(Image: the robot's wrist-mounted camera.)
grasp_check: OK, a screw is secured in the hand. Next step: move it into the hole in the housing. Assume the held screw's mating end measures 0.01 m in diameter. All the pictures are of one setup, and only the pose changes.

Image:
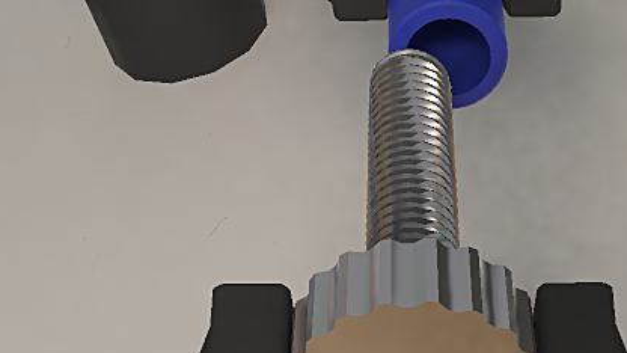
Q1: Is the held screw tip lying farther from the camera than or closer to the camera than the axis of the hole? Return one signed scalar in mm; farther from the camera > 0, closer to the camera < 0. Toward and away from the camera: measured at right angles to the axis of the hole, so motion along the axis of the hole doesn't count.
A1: 1

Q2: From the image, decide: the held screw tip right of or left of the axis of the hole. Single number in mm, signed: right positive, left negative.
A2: -5

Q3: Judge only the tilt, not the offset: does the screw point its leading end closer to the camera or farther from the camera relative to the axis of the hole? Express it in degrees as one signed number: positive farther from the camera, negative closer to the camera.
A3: -3

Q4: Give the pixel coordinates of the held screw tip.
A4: (409, 83)

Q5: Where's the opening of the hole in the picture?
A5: (448, 58)

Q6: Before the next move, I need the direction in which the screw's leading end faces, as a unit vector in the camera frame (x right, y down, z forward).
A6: [-0.05, -0.76, 0.64]

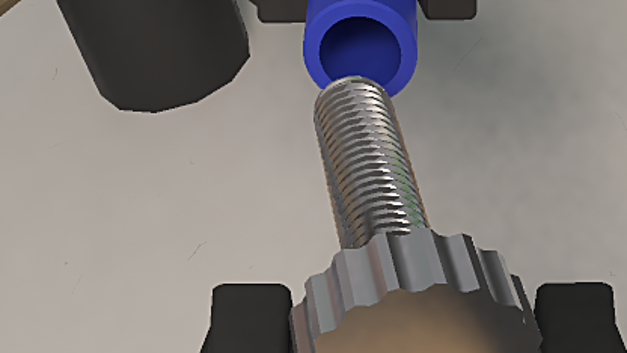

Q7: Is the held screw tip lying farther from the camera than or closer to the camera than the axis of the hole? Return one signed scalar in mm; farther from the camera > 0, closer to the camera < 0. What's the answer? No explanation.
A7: 1

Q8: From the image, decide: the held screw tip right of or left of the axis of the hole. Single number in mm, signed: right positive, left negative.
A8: -1

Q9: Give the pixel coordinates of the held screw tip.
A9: (352, 110)

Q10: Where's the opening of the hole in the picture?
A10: (360, 55)

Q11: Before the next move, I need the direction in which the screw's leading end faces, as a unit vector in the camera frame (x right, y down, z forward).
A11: [-0.20, -0.69, 0.69]

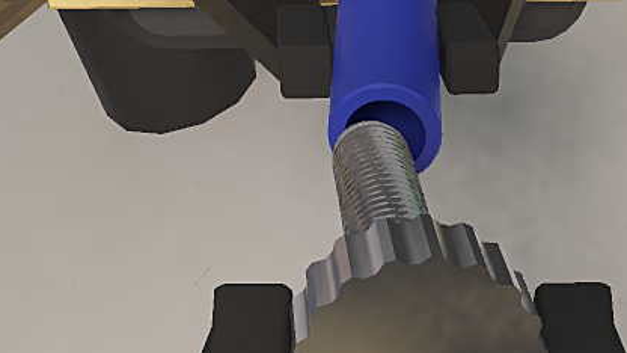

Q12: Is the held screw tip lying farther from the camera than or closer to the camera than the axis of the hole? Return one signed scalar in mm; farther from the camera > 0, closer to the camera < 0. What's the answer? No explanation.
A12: 0

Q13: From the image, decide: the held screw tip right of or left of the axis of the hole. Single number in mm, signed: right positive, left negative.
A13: -2

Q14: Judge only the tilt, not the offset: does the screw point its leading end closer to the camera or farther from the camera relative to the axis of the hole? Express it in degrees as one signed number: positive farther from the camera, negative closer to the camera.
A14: 10

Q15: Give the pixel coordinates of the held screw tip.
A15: (370, 156)

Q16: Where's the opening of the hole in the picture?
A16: (385, 136)

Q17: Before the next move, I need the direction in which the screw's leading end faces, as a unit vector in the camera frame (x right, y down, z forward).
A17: [-0.16, -0.58, 0.80]
